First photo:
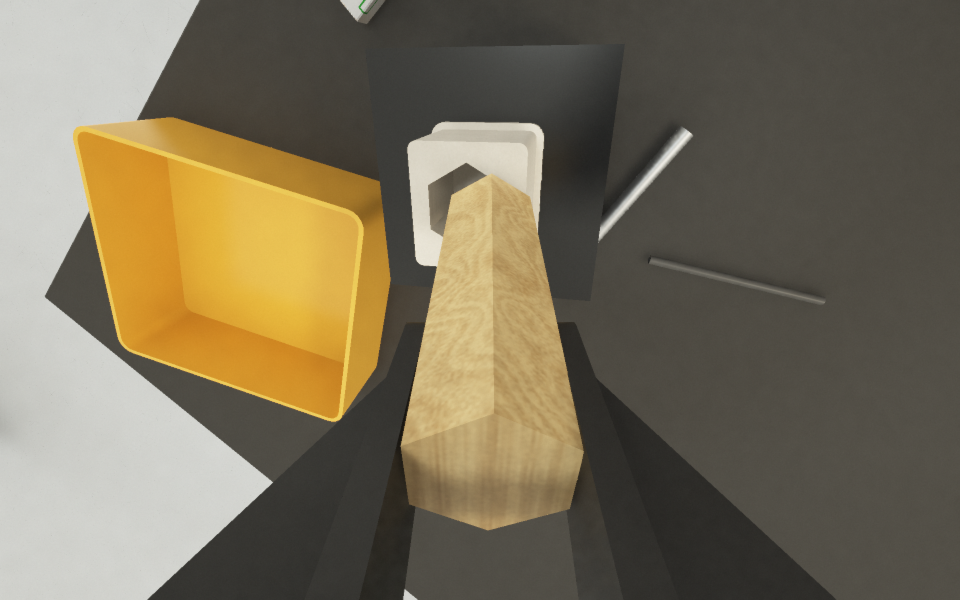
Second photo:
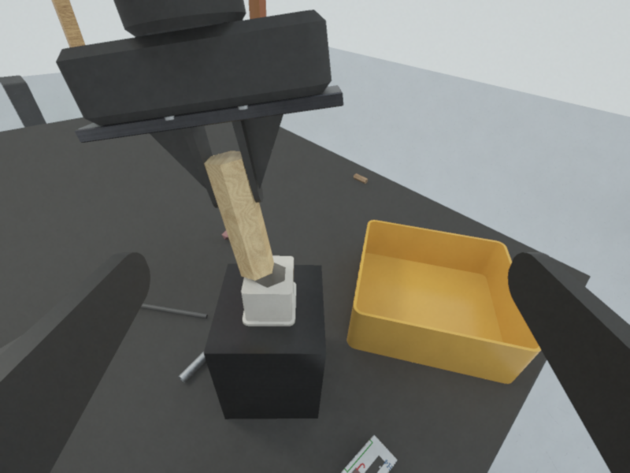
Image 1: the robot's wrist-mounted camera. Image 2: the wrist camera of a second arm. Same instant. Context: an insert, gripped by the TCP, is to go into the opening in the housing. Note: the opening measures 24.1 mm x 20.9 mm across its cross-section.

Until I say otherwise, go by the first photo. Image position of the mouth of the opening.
(467, 209)
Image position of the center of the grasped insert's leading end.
(490, 216)
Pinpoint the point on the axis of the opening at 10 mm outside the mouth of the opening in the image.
(458, 220)
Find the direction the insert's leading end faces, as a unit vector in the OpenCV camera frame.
[0.02, -0.57, 0.82]
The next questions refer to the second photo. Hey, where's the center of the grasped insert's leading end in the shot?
(258, 269)
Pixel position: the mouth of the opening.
(269, 273)
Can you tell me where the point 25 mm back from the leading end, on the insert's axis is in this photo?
(248, 236)
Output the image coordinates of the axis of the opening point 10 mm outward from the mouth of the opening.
(268, 262)
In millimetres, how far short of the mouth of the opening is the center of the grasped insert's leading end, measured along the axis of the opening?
3.5 mm
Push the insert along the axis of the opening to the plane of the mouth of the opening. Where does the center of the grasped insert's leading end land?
(258, 272)
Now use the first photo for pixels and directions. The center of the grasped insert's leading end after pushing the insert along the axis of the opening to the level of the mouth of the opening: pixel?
(492, 213)
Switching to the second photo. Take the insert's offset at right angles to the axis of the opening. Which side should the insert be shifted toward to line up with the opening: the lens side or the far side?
the lens side
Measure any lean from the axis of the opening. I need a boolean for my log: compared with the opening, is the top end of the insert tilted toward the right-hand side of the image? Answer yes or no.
no
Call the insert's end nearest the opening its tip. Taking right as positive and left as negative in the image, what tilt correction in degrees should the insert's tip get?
-9°
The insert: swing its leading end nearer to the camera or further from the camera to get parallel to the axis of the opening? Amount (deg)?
9° further
